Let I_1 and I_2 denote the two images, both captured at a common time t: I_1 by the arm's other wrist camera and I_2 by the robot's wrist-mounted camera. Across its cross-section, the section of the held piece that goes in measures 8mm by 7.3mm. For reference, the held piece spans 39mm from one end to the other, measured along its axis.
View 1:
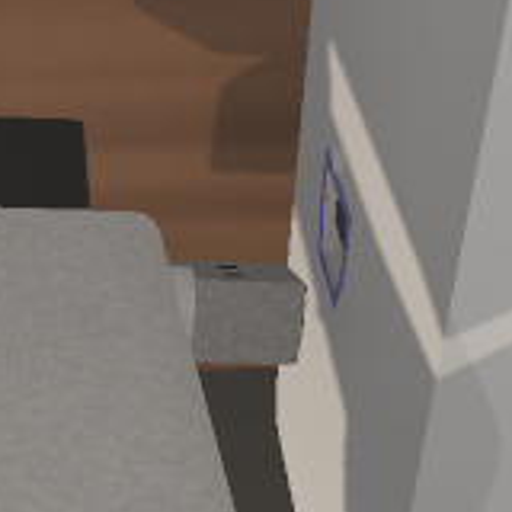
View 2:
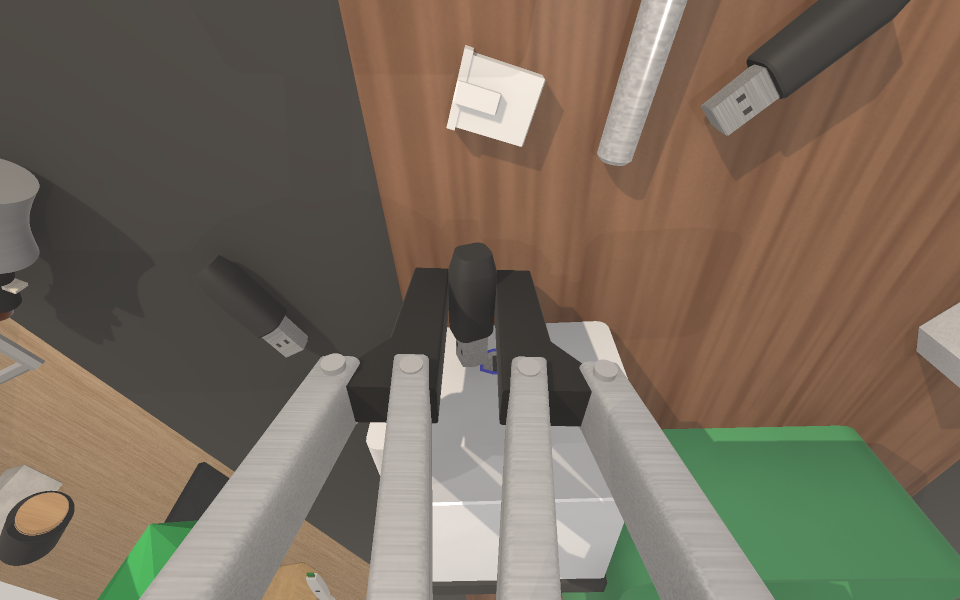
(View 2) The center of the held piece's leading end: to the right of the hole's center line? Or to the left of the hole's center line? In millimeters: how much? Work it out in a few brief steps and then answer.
Tip at [470, 358], hole at [496, 361]
Gap along the axis ≈ 2.7 mm
Pushed straight in, it lands at [471, 364]
Its miss has a component of 25.0 px to the left
Scale that way ≈ 3.18 px/mm
Offset = 25.0 / 3.18 = 7.9 mm
Answer: left, 7.9 mm
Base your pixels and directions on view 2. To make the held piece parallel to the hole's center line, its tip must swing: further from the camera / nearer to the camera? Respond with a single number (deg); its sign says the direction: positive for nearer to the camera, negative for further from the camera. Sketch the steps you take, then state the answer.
Tip at [470, 358]
30 mm back along its center line: [472, 279]
If it were straight, that would be at [462, 279]
The difference has a component of 0.5 px nearer to the camera
At about 2.18 px/mm, that's 0.5 / 2.18 = 0.2 mm
Its tail end leans asin(0.2 / 30) = 0° that way
Answer: 0
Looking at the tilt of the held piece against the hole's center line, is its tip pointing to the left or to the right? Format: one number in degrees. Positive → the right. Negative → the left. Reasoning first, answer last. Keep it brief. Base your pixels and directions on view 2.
Tip at [470, 358]
30 mm back along its center line: [472, 279]
If it were straight, that would be at [462, 279]
The difference has a component of 10.2 px to the right
At about 3.78 px/mm, that's 10.2 / 3.78 = 2.7 mm
Its tail end leans asin(2.7 / 30) = 5° that way, so its tip points to the left
Answer: -5
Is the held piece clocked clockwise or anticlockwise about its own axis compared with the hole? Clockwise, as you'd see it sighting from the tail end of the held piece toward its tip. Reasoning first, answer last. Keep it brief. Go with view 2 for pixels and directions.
Across its tip, its midline runs from [459, 361] to [481, 354]
Matched to the hole, that would run from [458, 357] to [482, 358]
So it's rolled about 24° anticlockwise
Answer: anticlockwise
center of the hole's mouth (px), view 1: [332, 232]
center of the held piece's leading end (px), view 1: [293, 315]
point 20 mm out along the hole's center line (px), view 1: [89, 242]
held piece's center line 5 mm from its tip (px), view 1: [235, 313]
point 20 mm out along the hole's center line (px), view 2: [493, 312]
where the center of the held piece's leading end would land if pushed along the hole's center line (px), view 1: [325, 313]
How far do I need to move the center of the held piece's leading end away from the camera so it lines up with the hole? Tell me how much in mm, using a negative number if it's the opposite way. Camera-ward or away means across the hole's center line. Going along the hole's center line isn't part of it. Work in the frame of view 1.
-4.0
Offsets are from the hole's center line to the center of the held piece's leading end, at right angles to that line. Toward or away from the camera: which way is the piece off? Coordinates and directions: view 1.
Away from the camera
